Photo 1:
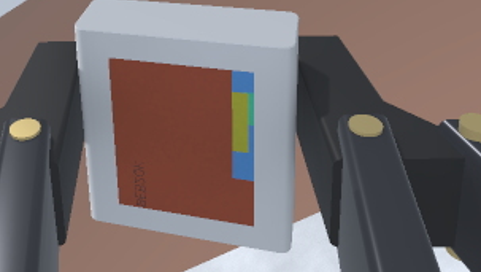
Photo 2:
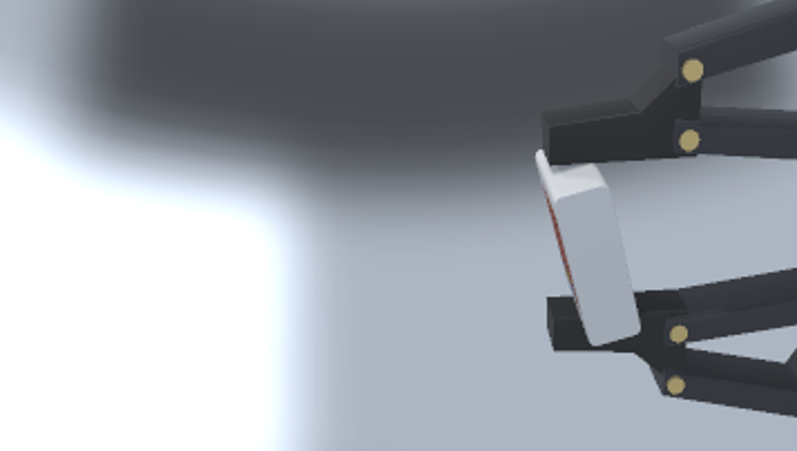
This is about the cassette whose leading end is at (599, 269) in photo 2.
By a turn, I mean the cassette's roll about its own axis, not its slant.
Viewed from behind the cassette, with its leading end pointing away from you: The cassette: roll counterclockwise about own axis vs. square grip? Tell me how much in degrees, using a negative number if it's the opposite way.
-13
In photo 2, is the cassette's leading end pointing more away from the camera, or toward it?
Toward
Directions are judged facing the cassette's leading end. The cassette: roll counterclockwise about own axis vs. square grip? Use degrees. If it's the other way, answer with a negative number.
+13
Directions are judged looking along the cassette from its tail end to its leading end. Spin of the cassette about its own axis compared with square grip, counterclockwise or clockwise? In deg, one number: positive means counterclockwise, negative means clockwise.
-13
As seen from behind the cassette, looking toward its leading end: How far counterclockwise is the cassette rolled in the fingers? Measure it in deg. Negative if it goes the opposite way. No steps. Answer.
-13
